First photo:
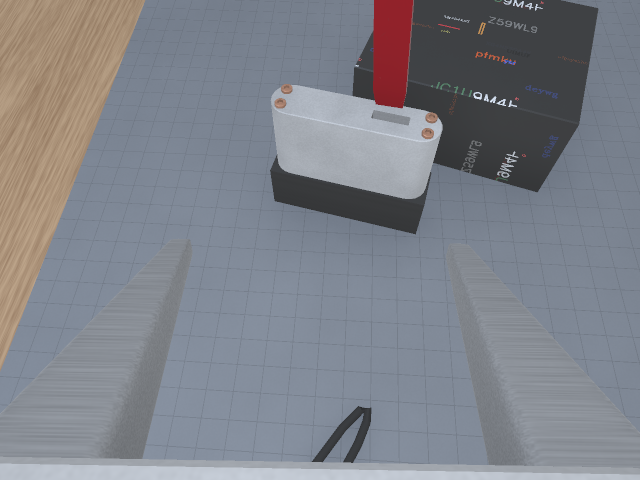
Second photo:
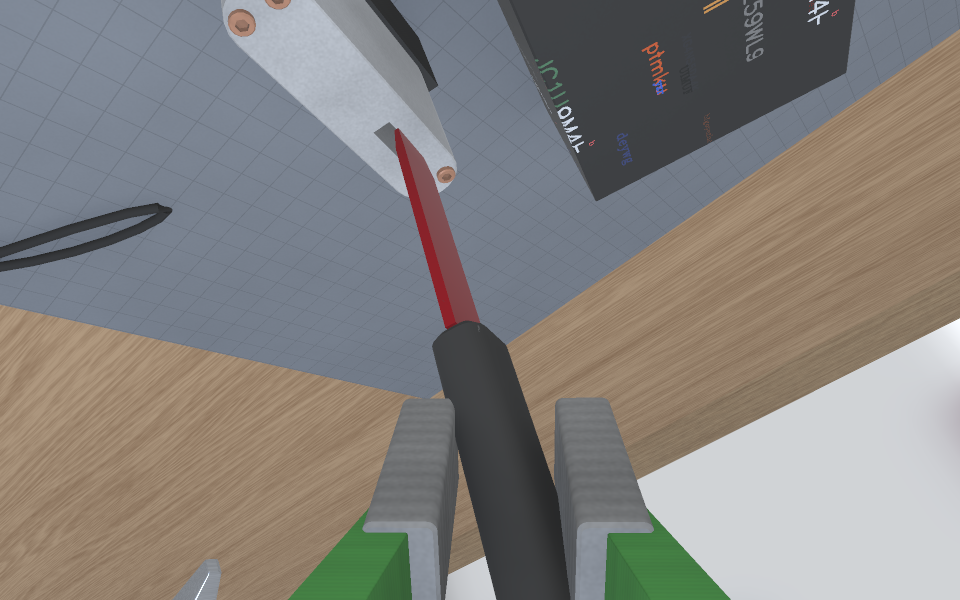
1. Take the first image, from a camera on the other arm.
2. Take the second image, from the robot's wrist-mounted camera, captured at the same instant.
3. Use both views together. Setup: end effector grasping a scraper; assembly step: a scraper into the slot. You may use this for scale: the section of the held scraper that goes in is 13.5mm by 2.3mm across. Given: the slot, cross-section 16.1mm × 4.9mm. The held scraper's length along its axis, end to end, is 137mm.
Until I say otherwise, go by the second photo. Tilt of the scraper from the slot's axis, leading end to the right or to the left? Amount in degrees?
1° right
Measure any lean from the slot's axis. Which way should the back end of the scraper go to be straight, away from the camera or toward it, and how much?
Away from the camera, 4 degrees.
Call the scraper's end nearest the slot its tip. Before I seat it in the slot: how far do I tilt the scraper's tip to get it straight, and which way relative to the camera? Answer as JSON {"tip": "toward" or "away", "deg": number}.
{"tip": "toward", "deg": 4}
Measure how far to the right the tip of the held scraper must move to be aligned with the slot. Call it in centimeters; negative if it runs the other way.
-0.24
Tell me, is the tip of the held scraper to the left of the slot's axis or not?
No
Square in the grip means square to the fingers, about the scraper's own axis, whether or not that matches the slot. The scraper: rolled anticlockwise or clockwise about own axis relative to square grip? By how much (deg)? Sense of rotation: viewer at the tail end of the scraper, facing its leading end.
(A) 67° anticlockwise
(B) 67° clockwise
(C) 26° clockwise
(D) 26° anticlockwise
D
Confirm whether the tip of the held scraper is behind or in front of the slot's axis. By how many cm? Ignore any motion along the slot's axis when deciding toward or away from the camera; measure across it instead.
0.28 cm in front
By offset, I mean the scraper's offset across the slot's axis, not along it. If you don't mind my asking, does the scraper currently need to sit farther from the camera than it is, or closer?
farther
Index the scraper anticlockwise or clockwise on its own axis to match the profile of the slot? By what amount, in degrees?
1° anticlockwise
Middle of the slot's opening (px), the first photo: [390, 117]
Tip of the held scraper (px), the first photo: [389, 105]
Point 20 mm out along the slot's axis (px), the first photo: [396, 80]
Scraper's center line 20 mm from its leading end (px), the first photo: [391, 66]
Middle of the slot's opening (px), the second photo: [399, 146]
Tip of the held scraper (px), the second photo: [409, 144]
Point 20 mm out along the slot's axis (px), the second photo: [418, 202]
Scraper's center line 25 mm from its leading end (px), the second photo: [430, 212]
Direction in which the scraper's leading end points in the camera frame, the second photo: [-0.25, -0.76, 0.60]
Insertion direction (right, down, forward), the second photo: [-0.28, -0.79, 0.54]
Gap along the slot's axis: 0.35 cm
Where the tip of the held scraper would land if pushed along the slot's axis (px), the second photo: [406, 135]
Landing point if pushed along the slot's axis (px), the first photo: [388, 111]
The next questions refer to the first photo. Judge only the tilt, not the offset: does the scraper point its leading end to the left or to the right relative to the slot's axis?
Right
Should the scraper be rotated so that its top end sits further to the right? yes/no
yes
